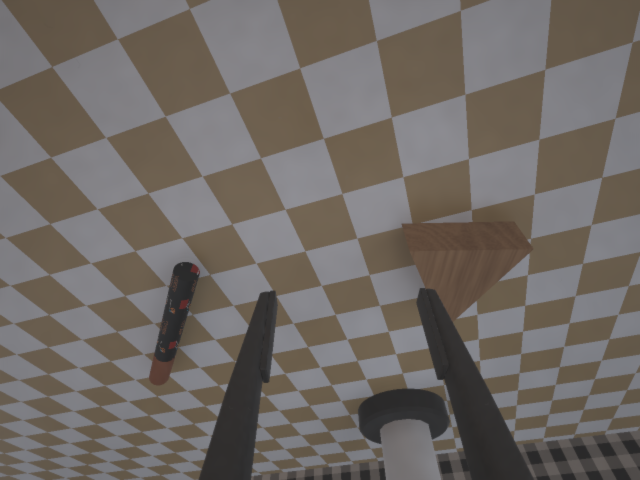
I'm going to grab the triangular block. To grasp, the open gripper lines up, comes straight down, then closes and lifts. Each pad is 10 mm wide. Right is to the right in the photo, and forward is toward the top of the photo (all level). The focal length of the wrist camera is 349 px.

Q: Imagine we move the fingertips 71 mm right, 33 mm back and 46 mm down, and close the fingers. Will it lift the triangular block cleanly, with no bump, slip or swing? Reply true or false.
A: true
